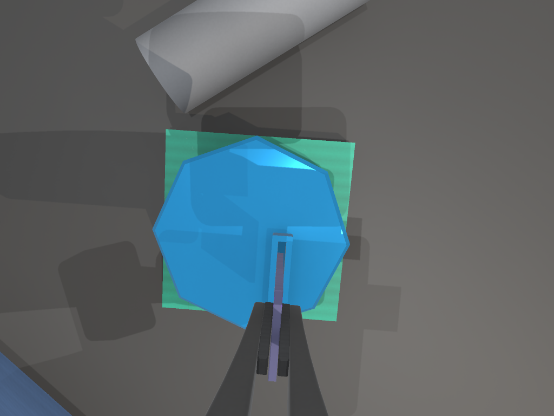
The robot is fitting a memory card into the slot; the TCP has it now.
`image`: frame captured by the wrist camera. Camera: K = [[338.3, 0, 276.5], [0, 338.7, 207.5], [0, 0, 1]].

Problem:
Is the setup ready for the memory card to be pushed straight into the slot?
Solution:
Yes. It's lined up and straight, so guide it straight in.
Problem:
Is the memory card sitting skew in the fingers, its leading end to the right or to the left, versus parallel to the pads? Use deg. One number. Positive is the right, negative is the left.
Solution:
-1
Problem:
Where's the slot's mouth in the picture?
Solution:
(279, 274)
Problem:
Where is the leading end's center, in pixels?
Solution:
(277, 287)
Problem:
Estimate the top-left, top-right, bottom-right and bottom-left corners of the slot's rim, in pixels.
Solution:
(278, 241), (286, 242), (281, 305), (273, 305)
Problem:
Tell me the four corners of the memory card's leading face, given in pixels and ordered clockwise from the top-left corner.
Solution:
(277, 252), (283, 252), (278, 320), (272, 320)
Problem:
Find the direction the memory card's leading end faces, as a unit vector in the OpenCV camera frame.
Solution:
[0.02, -0.15, 0.99]
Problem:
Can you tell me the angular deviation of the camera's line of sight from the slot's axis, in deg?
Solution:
20
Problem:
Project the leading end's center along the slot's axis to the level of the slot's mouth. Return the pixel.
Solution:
(278, 274)
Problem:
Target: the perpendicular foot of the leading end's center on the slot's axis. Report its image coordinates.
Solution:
(279, 286)
